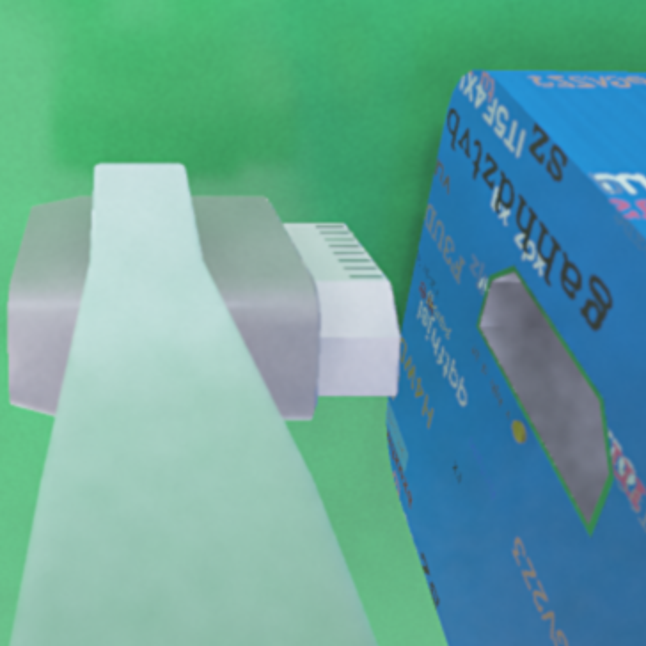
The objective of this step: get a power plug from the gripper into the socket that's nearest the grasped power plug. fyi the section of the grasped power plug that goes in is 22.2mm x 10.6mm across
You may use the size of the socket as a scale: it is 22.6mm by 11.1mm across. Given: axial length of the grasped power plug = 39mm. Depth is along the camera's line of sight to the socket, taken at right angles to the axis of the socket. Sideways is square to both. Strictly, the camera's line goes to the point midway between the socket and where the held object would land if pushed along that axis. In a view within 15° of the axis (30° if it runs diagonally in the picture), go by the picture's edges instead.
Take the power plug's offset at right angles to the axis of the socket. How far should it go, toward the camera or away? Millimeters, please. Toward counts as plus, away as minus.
+10.7 mm
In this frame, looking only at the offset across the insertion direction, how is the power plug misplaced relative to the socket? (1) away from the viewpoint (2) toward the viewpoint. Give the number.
1
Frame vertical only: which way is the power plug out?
Toward the top
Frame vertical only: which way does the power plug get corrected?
Toward the bottom
